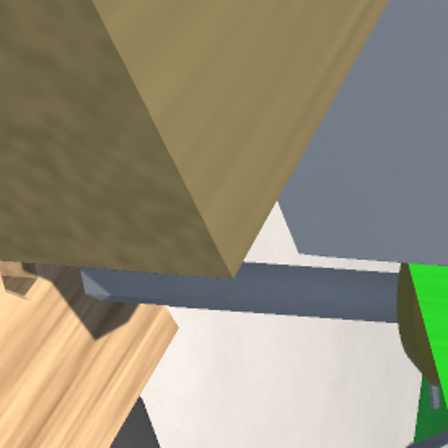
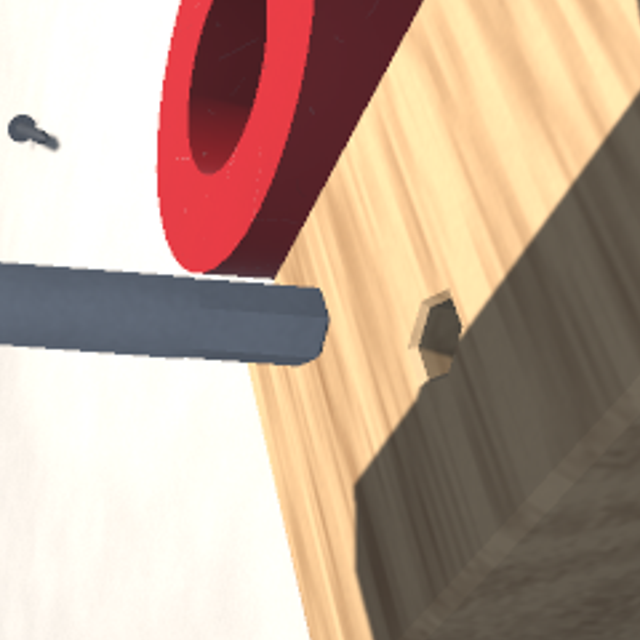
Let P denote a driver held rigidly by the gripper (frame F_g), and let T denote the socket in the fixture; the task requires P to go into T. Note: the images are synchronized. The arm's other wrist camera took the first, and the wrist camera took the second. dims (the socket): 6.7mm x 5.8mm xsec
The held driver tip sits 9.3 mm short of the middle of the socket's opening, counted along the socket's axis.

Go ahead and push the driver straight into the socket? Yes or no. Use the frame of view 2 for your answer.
Yes. It's lined up and straight, so push it straight in.
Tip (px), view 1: (94, 276)
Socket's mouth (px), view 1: (22, 270)
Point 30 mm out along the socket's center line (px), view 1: (255, 288)
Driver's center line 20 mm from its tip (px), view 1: (250, 287)
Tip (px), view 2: (313, 328)
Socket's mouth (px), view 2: (433, 338)
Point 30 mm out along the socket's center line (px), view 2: (46, 307)
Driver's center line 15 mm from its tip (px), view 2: (120, 313)
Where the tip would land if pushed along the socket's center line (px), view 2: (434, 337)
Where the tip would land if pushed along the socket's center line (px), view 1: (22, 270)

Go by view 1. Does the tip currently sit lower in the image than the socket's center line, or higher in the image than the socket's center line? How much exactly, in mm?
0 mm
